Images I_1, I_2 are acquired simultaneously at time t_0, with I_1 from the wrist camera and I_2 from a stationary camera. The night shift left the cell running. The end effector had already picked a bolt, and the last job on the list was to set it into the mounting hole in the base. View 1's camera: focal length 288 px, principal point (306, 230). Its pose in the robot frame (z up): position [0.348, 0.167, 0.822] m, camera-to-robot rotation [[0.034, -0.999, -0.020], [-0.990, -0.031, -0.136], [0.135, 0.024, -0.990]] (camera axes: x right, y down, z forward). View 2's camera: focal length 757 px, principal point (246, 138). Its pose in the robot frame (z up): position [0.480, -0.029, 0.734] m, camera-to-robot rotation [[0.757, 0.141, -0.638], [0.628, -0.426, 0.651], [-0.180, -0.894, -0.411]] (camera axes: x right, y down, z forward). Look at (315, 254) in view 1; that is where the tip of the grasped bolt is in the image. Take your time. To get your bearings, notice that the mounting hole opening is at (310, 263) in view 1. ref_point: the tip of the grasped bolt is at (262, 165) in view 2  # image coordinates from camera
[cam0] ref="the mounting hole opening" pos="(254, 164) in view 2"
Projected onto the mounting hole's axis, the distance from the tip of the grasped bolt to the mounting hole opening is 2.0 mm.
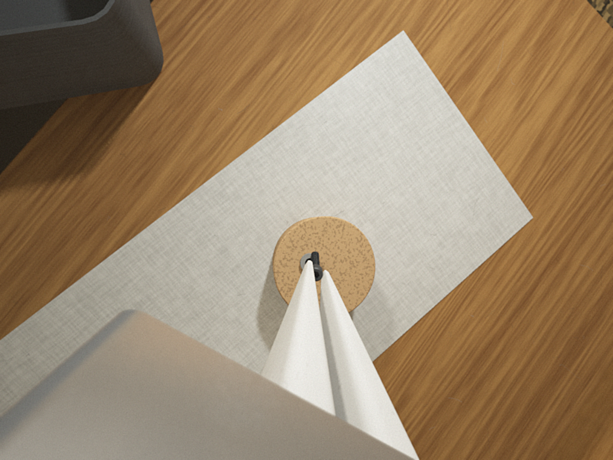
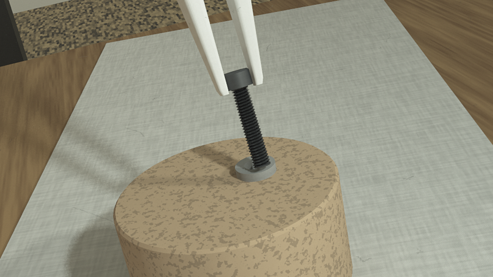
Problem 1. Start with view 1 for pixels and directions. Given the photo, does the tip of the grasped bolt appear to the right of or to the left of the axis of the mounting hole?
Right

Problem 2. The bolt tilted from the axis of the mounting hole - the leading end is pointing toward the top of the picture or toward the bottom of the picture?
Up

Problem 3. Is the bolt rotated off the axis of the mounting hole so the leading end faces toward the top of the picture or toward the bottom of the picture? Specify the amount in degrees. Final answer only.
Up, 15°

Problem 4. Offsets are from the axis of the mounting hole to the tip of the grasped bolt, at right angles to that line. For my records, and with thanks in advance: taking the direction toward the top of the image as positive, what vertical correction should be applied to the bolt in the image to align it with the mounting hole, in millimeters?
-6 mm

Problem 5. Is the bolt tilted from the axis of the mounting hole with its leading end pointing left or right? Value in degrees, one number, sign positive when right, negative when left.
+9

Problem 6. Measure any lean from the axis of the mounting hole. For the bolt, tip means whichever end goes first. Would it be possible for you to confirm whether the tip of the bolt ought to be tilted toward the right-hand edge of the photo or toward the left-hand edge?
It ought to be tilted toward the left-hand edge.
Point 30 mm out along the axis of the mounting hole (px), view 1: (317, 270)
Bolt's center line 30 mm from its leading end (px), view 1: (315, 273)
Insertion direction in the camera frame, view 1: [-0.14, -0.02, 0.99]
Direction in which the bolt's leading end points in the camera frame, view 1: [0.03, -0.29, 0.96]
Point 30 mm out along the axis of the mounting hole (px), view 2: (238, 82)
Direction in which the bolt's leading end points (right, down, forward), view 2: [0.28, 0.95, 0.13]
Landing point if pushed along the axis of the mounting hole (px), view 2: (263, 171)
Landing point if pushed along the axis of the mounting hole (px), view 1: (314, 254)
